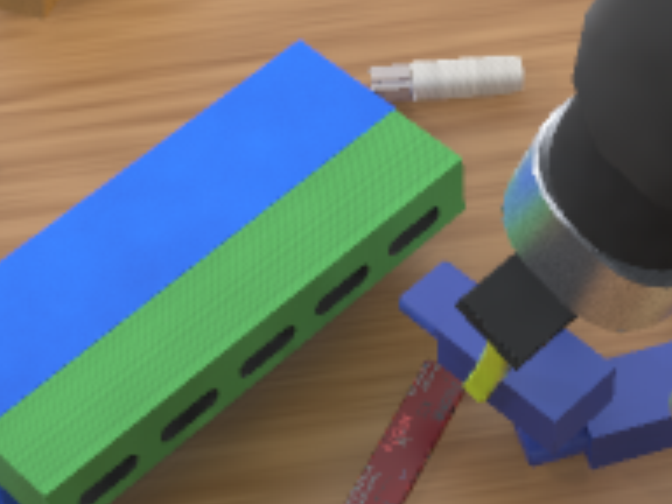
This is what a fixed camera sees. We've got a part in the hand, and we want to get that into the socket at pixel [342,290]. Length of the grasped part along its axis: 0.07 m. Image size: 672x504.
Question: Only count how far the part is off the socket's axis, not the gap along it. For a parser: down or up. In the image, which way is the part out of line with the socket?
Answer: up

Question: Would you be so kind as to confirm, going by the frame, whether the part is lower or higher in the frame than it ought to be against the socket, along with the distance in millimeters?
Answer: Higher, 17.3 mm
